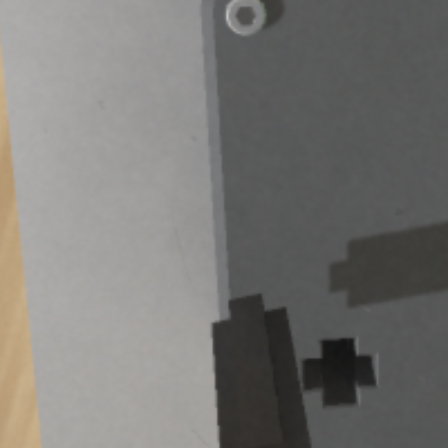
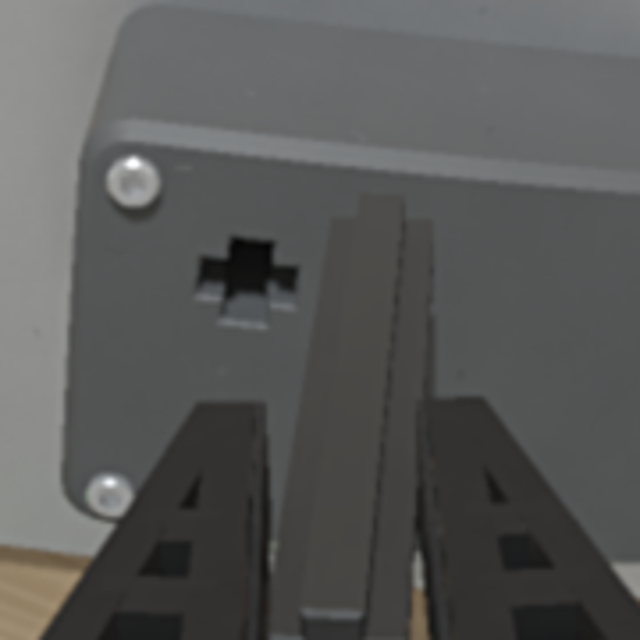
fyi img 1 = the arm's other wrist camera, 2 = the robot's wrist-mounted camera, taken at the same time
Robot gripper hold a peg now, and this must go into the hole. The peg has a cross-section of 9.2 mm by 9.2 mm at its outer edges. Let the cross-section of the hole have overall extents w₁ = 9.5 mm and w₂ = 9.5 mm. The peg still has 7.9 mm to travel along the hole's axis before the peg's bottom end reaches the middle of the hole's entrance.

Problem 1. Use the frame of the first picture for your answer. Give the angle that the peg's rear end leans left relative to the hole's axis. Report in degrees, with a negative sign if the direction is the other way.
-3

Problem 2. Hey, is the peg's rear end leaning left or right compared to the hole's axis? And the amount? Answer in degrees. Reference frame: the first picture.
Right, 3°

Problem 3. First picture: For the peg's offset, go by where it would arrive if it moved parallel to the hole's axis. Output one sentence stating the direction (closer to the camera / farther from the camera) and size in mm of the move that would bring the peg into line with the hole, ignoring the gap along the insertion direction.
Move it 11.8 mm farther from the camera.

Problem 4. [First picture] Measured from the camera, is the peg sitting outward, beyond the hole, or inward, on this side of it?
Inward

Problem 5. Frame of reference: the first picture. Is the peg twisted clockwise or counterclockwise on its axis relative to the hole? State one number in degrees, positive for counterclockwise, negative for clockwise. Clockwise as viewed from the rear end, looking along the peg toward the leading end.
8

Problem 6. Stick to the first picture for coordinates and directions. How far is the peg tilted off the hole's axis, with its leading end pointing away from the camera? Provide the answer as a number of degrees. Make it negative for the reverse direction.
-5

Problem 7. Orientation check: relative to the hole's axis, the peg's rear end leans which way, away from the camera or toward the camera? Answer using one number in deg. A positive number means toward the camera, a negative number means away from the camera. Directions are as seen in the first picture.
-5

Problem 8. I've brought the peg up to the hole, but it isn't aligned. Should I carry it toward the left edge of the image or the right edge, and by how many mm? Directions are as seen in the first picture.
The right edge, 10.6 mm

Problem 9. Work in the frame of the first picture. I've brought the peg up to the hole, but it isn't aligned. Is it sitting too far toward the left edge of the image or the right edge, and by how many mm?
The left edge, 10.6 mm
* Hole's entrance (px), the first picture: (340, 373)
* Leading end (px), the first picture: (251, 327)
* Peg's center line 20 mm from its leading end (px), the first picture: (263, 429)
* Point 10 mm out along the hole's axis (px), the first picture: (346, 414)
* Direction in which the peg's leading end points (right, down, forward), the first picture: [-0.14, -0.31, 0.94]
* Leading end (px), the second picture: (383, 235)
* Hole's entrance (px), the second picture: (247, 282)
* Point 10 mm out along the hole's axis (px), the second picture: (243, 337)
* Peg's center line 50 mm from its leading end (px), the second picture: (338, 624)
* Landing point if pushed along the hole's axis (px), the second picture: (380, 195)
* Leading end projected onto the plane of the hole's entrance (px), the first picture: (251, 298)

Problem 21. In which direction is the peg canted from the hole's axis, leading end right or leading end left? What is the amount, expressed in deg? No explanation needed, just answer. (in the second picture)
Right, 5°

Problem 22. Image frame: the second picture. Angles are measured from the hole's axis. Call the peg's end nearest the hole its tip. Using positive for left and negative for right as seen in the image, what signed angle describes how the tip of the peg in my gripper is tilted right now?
-5°
